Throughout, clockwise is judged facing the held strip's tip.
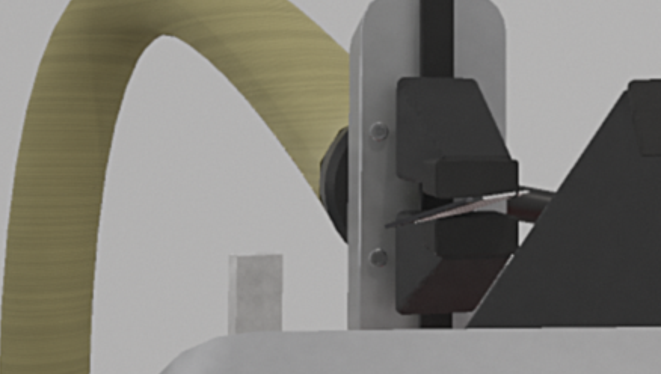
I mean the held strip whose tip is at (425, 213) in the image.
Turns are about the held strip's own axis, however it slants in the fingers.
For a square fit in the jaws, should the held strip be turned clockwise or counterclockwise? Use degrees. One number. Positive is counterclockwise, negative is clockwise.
-18
